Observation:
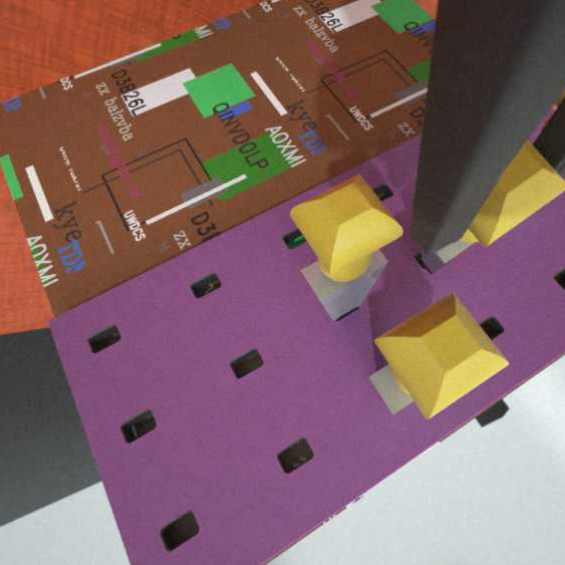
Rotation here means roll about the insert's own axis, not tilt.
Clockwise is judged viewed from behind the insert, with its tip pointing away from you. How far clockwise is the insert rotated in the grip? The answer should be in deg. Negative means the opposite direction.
-4
